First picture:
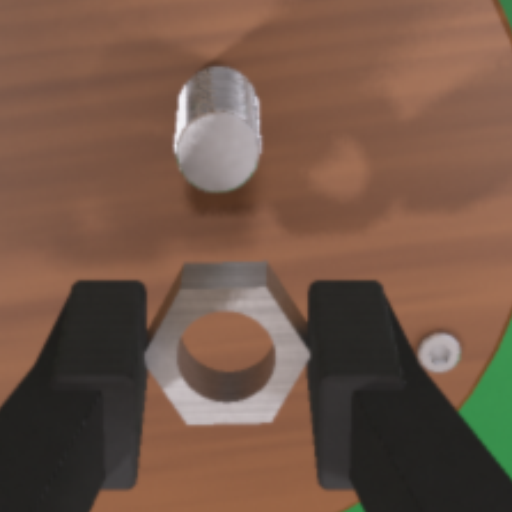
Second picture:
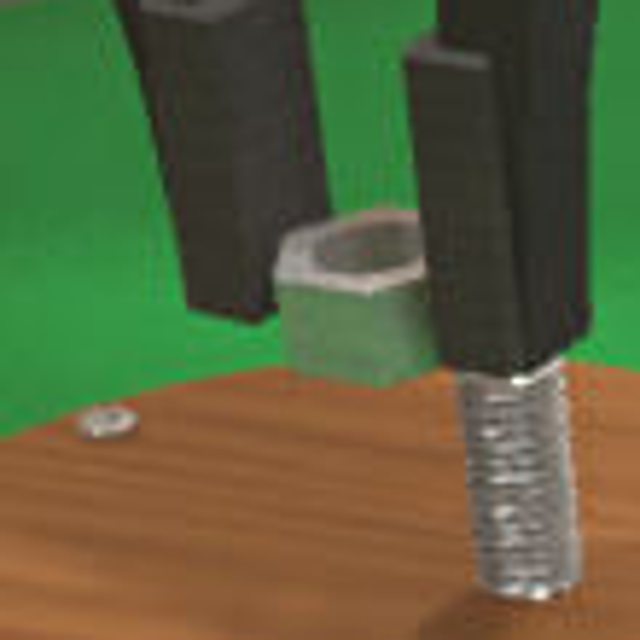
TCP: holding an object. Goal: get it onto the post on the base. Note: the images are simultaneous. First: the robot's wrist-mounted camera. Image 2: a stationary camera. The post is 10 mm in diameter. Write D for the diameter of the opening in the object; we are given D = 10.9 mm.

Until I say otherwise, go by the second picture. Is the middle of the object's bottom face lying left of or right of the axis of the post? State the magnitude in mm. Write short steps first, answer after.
Leading end at [388, 343], post at [506, 358]
Gap along the axis ≈ 9.4 mm
Pushed straight on, it lands at [401, 444]
Its miss has a component of 114.3 px left
Scale that way ≈ 11.47 px/mm
Offset = 114.3 / 11.47 = 10.0 mm
So: 10.0 mm left
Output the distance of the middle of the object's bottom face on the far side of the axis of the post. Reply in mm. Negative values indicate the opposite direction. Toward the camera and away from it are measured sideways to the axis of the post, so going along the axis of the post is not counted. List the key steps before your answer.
The second picture: leading end at [388, 343], post at [506, 358]
The first picture: leading end at [228, 327], post at [217, 153]
Let g be the gap along the axis, d the offset away from the second picture's camera, and s the offset to the right in the second picture
s ≈ -10.0 mm
In the second picture it looks 2.2 mm out along the axis: 0.91 g + 0.42 d + 0.01 s = 2.2
In the first picture it looks 19.6 mm out along the axis: 0.29 g - 0.74 d - 0.61 s = 19.6
Solving: g = 9.3 mm, d = -14.6 mm
So: -14.6
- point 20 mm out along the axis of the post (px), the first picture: [216, 208]
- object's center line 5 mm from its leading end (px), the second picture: [380, 287]
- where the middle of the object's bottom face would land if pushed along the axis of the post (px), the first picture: [228, 297]
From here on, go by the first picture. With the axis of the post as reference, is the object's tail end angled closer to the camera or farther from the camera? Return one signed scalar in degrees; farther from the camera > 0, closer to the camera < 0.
0
